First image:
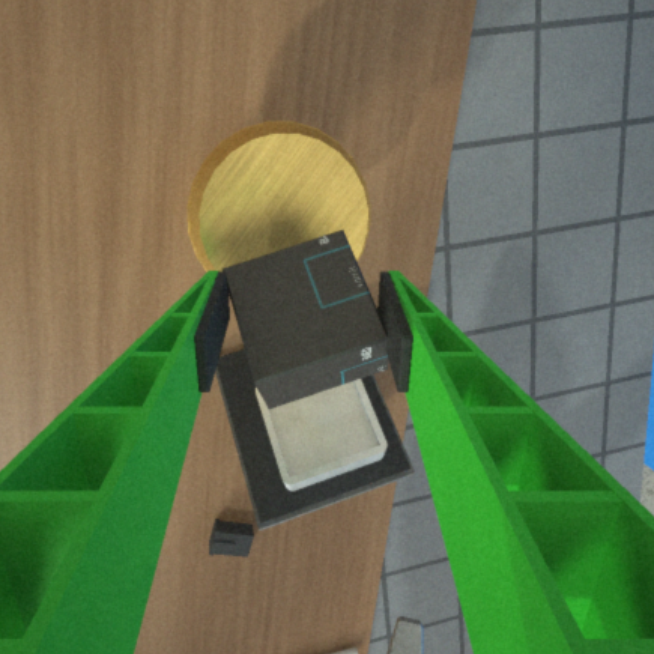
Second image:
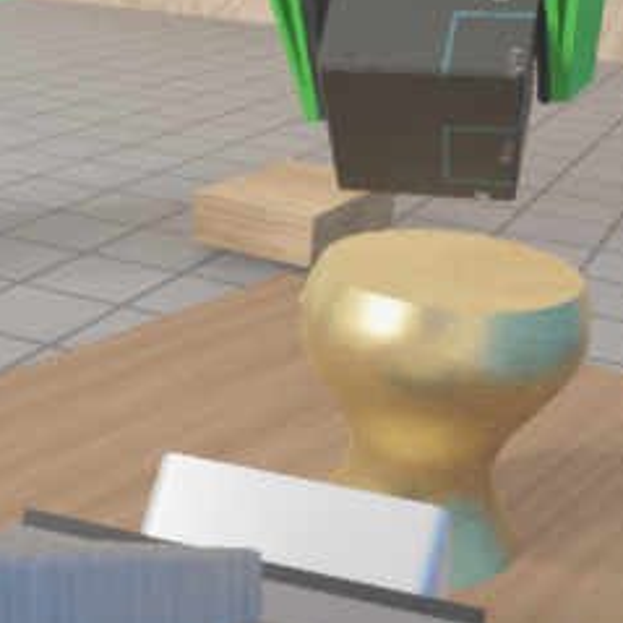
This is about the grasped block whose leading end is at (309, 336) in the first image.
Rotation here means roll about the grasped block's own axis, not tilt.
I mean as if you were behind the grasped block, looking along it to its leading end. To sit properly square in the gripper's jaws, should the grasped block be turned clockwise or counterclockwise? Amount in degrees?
Clockwise, 17.5°
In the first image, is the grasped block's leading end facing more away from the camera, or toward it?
Away
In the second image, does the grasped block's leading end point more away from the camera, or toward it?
Toward
